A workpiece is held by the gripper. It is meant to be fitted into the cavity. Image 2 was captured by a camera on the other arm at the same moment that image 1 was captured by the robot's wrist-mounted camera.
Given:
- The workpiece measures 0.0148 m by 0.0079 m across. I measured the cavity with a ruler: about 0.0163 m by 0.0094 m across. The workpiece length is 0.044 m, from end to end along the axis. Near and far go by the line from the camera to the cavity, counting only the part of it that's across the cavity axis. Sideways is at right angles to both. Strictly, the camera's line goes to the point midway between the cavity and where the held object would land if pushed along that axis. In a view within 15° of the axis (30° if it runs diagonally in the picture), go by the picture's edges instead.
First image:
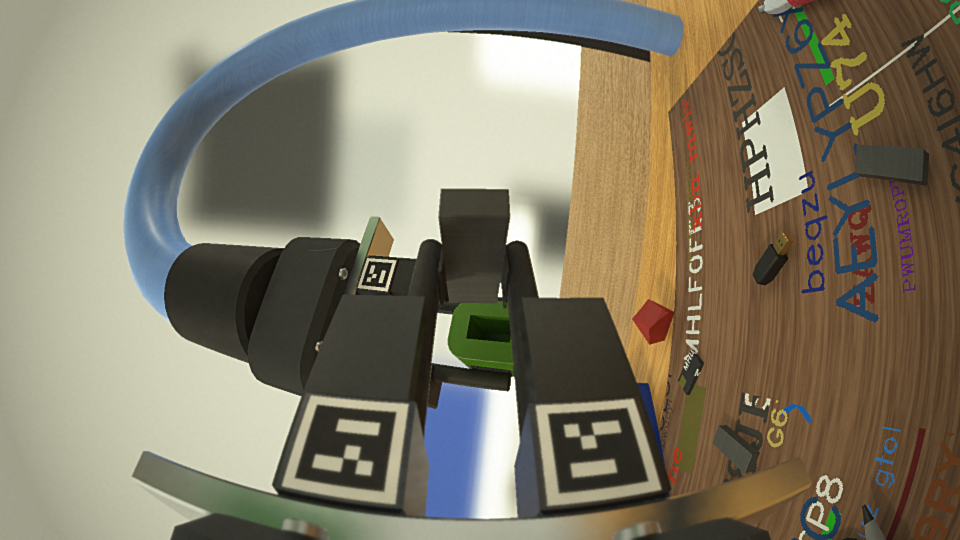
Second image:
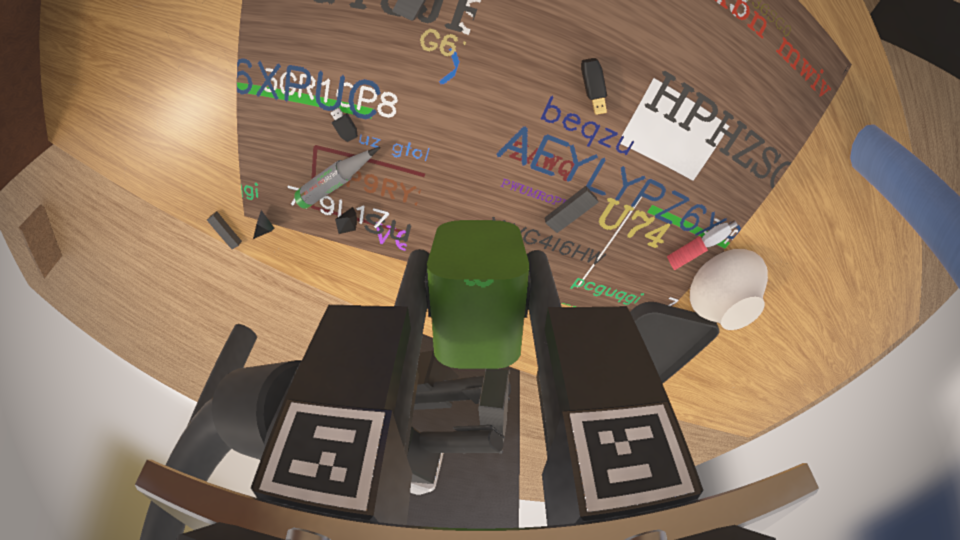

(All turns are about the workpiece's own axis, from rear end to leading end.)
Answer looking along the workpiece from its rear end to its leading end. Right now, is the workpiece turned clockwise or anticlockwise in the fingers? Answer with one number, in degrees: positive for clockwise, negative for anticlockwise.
0.0
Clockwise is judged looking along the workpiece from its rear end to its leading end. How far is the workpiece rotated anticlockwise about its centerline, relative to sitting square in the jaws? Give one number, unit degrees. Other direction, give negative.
0.0
